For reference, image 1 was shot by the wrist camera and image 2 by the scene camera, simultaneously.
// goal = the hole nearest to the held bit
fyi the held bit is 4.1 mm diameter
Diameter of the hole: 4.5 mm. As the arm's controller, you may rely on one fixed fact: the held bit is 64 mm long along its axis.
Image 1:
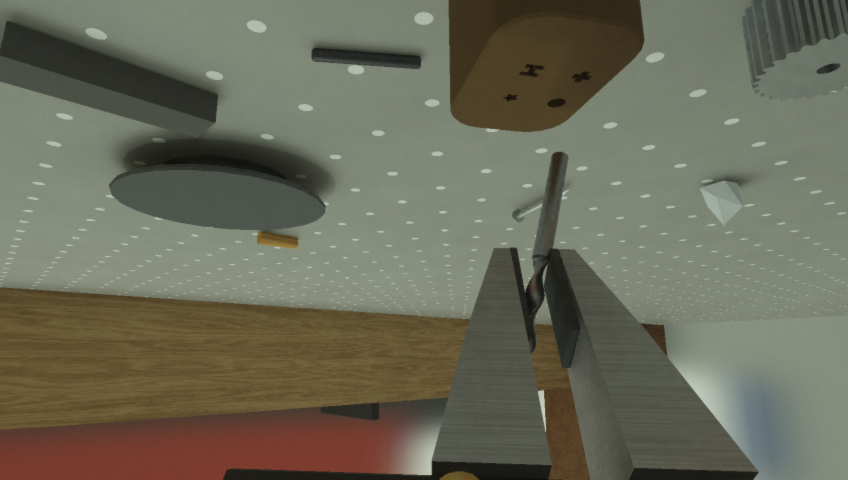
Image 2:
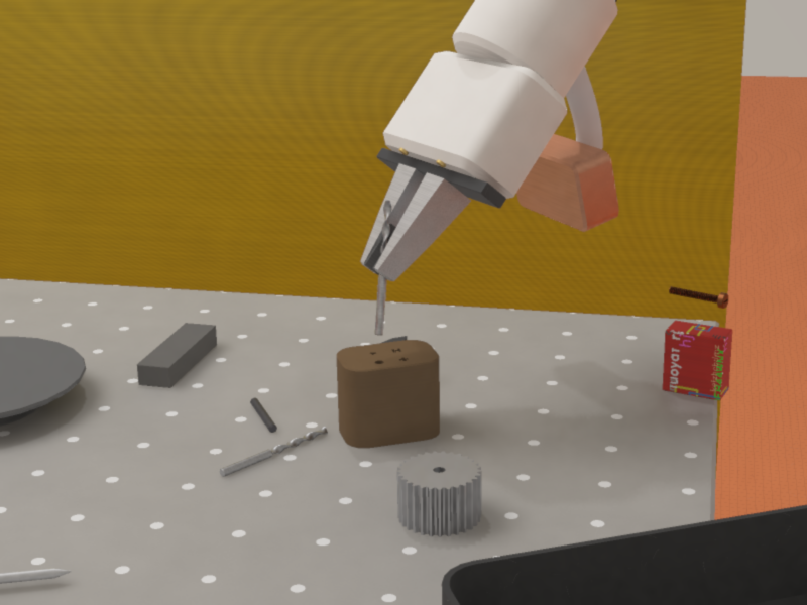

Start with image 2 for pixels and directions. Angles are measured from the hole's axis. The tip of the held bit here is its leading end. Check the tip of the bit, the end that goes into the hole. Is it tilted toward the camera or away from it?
Toward the camera
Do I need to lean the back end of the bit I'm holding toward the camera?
Yes.
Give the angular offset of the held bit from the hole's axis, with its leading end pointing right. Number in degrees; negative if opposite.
-5
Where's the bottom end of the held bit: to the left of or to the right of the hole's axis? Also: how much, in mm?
0 mm
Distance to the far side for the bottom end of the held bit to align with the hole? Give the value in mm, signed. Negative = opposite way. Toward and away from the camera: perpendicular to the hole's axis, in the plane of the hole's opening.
0
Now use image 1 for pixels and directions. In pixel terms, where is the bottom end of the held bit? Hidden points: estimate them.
(560, 156)
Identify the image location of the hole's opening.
(556, 102)
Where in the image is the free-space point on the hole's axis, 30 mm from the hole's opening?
(564, 220)
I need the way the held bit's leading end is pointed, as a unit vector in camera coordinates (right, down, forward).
[0.26, -0.86, 0.44]
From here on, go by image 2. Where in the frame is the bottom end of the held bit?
(378, 335)
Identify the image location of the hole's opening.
(379, 362)
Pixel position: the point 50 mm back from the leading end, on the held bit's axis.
(386, 230)
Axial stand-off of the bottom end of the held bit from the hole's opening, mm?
14 mm
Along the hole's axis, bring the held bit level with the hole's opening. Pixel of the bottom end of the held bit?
(379, 362)
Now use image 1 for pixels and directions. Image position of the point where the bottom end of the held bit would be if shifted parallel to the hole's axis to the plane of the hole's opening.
(556, 102)
